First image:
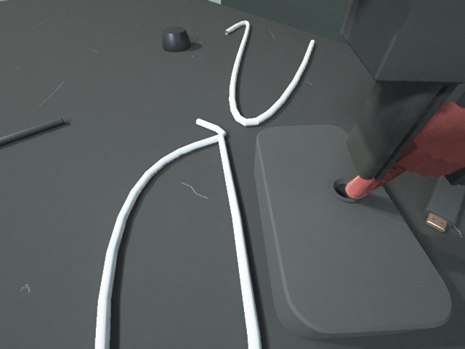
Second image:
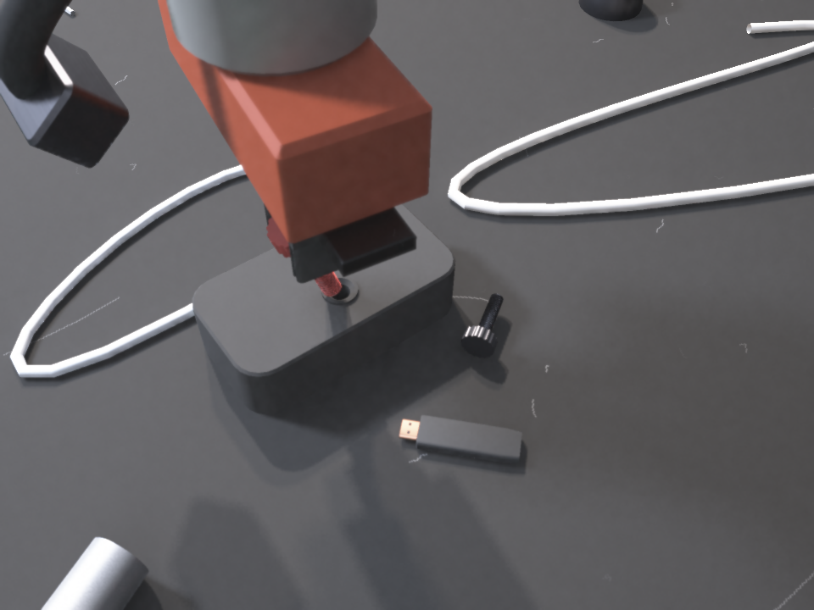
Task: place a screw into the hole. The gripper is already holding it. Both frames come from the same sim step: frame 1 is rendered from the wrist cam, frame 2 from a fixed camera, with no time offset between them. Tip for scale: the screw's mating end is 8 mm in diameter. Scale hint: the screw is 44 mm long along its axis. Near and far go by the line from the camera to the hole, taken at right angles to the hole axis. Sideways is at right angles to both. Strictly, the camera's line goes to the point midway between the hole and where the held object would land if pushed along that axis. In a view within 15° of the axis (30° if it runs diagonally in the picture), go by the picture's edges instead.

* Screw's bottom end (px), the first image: [354, 190]
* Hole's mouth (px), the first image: [347, 188]
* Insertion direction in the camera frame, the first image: [0.02, 0.65, 0.76]
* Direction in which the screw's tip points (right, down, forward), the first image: [0.04, 0.41, 0.91]
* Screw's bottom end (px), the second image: [332, 288]
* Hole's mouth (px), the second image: [339, 289]
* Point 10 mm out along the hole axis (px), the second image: [338, 272]
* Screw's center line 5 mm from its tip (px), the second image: [327, 281]
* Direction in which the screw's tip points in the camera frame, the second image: [0.23, 0.49, 0.84]
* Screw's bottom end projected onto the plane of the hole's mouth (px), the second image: [332, 294]
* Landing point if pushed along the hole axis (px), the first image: [351, 194]

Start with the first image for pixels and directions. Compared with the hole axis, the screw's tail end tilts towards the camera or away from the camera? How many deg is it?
Towards, 13 degrees

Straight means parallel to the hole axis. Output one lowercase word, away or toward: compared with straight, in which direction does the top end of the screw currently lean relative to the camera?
toward

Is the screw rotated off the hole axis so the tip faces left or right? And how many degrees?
Left, 10 degrees

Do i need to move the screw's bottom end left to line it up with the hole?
Yes

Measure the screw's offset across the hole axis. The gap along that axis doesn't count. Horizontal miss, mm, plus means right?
3 mm

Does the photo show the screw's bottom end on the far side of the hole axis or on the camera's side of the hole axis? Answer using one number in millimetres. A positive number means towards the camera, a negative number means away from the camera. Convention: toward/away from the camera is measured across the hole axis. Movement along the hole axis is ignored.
2

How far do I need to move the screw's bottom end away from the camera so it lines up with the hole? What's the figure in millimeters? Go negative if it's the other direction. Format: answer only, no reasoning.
2

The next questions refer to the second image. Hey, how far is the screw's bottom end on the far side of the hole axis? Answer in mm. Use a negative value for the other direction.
-2

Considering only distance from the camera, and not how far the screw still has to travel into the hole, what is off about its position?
It is too close to the camera
